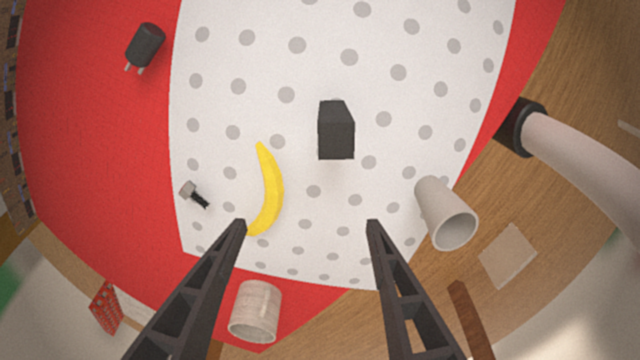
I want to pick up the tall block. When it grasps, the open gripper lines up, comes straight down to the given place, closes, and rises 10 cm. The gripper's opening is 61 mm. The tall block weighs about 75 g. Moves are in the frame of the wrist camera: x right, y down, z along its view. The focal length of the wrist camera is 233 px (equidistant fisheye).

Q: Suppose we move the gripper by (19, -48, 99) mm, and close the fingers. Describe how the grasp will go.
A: The fingers miss it, and close on air.

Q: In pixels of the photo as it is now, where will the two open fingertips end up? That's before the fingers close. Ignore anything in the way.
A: (299, 152) and (365, 152)

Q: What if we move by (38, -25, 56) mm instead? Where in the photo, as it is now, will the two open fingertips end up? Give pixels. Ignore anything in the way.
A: (319, 177) and (400, 177)

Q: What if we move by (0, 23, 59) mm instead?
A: (271, 238) and (350, 239)

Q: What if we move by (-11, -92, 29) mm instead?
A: (247, 79) and (337, 75)

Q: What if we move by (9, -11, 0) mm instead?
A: (262, 204) and (383, 203)

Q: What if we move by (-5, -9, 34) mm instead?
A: (254, 200) and (347, 200)

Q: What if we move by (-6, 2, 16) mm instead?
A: (245, 221) and (350, 223)

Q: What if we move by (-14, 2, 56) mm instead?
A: (251, 212) and (332, 213)
